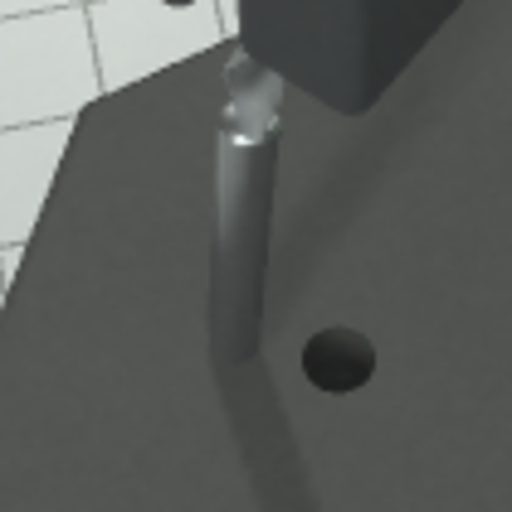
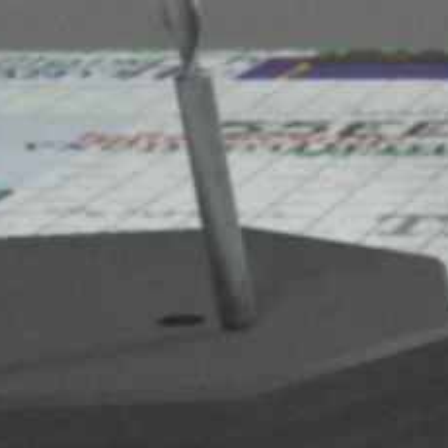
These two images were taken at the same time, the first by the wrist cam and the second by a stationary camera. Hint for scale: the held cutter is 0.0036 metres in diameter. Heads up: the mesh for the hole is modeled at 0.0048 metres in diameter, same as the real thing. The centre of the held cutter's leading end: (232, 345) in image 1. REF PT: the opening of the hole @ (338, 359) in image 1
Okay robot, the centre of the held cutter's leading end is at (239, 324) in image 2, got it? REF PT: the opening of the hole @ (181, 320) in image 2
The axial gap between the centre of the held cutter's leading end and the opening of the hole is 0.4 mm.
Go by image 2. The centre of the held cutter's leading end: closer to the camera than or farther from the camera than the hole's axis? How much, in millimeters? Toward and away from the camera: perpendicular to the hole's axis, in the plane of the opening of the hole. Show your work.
Image 2: lower end at (239, 324), hole at (181, 320)
Image 1: lower end at (232, 345), hole at (338, 359)
Let g be the gap along the axis, d the offset away from image 2's camera, and s the offset to the right in image 2
s ≈ 5.5 mm
In image 2 it looks -0.7 mm out along the axis: 0.97 g + 0.23 d = -0.7
In image 1 it looks 1.1 mm out along the axis: 0.42 g - 0.79 d - 0.45 s = 1.1
Solving: g = 0.3 mm, d = -4.4 mm
Final answer: 4.4 mm closer
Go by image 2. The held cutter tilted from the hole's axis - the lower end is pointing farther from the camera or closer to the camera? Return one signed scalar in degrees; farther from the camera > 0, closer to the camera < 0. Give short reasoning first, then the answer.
If it were straight, the held cutter would be seen about 76° from end-on
It's seen about 73° from end-on
Its back end leans 76 - 73 = 3° closer to the camera, so its lower end points farther from the camera
Final answer: +3
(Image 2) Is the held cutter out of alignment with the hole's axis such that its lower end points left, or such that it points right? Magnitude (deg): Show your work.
Lower end at (239, 324)
20 mm back along its center line: (200, 121)
If it were straight, that would be at (229, 114)
The difference has a component of 29.0 px left
At about 10.79 px/mm, that's 29.0 / 10.79 = 2.7 mm
Its back end leans asin(2.7 / 20) = 8° that way, so its lower end points right
Final answer: 8° right
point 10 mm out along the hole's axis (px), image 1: (337, 292)
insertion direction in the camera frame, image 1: [-0.03, 0.40, 0.92]
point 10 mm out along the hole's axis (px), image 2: (175, 218)
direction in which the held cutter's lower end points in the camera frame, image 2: [0.18, 0.91, 0.36]
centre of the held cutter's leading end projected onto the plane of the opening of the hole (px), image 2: (239, 328)
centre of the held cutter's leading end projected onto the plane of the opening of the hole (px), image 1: (232, 347)
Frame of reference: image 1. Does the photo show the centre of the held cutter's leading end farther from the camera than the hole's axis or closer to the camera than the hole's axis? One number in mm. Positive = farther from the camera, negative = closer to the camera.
+1.4
